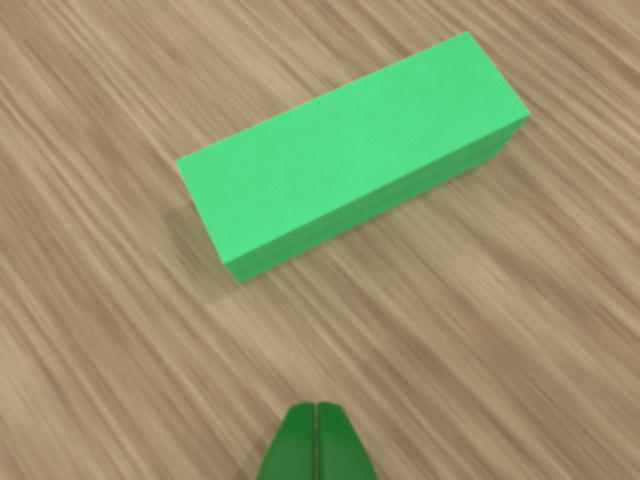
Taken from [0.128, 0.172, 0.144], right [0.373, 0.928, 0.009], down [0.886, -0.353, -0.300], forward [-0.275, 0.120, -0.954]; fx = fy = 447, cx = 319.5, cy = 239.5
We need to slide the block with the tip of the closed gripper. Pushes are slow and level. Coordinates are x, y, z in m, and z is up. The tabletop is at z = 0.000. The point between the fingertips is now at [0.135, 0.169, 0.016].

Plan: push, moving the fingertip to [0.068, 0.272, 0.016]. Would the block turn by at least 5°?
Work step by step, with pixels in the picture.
The push goes from [315, 409] to [527, 91].
In the picture, it goes mostly up.
The center of mass is at [353, 158].
The push's line passes right of the center of mass.
Pushing up, right of the center of mass, turns it counterclockwise.
Answer: Yes.

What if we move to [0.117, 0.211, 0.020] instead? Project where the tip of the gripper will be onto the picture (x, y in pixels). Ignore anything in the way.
[430, 287]
